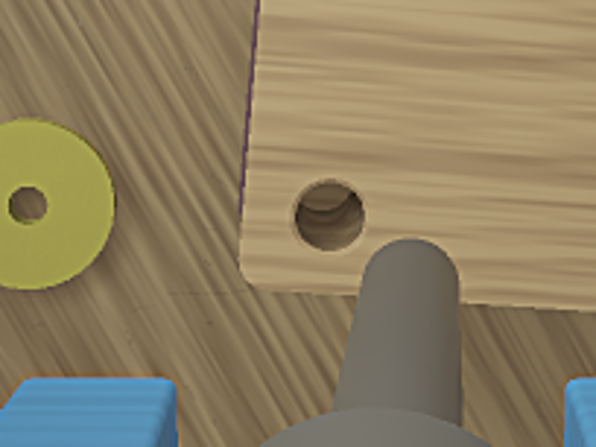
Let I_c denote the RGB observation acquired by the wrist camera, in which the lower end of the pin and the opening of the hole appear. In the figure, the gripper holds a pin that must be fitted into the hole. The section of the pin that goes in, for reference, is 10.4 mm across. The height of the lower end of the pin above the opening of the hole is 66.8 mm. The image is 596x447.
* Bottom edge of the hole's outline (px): (330, 252)
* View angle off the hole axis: 13 degrees
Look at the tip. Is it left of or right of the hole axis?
Right
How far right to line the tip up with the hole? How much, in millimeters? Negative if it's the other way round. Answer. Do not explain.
-5.3
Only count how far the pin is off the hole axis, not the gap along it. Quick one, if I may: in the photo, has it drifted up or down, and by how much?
Up, 7.9 mm
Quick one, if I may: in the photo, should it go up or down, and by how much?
Down, 7.9 mm
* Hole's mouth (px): (330, 218)
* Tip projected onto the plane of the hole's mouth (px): (363, 168)
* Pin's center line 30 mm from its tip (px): (399, 391)
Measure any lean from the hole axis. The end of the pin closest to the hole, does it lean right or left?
It leans right.
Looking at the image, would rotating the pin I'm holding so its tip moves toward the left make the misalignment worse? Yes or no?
No
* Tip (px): (410, 285)
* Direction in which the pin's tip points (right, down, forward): [0.06, -0.09, 0.99]
